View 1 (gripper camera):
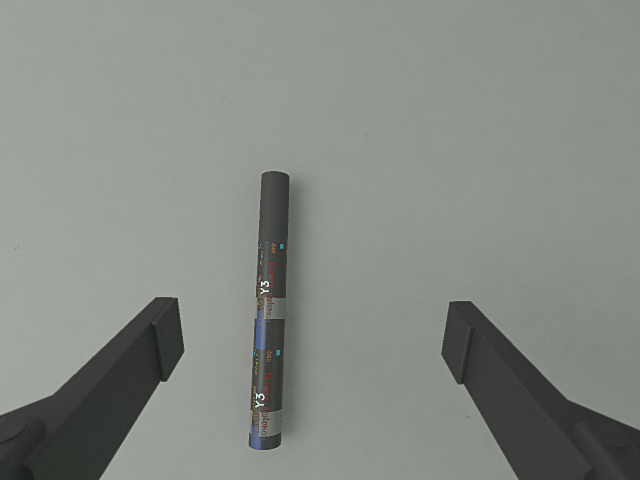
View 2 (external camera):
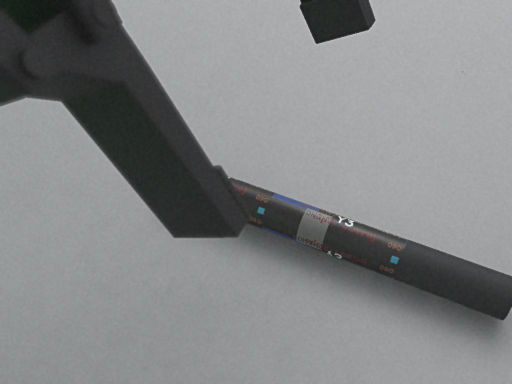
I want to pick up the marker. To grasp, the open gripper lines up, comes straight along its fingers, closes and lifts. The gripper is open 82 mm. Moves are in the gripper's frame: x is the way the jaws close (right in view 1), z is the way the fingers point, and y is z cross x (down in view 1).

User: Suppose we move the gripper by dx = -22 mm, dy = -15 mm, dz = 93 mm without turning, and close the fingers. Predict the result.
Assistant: It's held firmly, and lifts cleanly.

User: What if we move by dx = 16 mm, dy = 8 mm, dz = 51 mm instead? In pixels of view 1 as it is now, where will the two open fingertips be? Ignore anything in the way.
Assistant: (259, 278) and (436, 281)

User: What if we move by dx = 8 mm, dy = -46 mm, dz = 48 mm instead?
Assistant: (235, 158) and (437, 162)
